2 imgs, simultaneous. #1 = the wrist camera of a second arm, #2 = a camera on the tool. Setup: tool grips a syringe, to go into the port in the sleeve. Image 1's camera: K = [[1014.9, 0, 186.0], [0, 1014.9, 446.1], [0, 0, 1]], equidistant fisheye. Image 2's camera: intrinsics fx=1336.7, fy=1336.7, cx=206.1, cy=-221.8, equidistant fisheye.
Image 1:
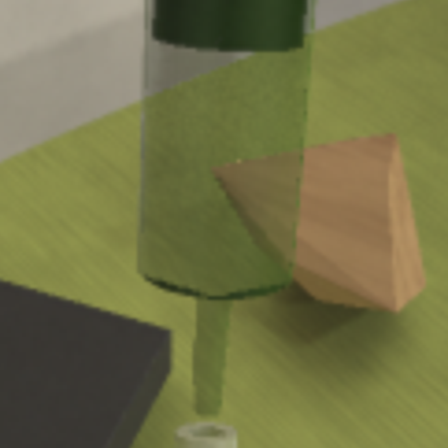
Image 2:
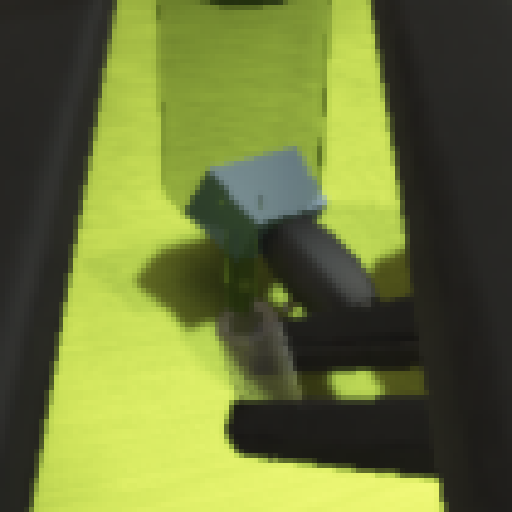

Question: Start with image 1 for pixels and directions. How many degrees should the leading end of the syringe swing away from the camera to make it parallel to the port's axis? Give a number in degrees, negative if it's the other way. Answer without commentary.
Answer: -14
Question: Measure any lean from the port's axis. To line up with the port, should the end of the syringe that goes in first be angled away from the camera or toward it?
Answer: toward
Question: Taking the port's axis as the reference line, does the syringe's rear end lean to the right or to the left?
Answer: right
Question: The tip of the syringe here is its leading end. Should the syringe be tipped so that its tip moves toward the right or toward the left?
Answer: Its tip should move toward the right.
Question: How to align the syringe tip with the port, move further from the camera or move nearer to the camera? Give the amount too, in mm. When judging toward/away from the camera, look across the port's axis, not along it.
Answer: 0.0 mm
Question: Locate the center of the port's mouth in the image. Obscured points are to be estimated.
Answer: (206,431)
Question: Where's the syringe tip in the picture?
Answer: (207,410)
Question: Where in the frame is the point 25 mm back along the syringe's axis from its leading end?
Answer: (216,244)
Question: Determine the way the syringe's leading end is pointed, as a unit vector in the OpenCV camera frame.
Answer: [-0.04, 0.85, 0.53]
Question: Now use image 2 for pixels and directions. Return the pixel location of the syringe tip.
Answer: (240,305)
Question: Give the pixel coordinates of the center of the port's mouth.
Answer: (245,322)
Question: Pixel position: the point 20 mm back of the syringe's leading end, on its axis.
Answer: (241,190)
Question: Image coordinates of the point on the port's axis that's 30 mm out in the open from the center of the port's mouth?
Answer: (191,149)
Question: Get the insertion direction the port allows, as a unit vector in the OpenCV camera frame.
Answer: [0.24, 0.92, 0.30]
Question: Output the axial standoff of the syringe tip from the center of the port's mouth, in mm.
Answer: 3.1
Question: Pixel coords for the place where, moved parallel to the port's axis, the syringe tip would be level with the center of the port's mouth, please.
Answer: (245,322)
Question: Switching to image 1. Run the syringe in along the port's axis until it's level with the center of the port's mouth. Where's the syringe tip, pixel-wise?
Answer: (206,431)
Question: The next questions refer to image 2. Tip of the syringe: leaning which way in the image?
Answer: Left
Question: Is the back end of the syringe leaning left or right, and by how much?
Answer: Right, 13°
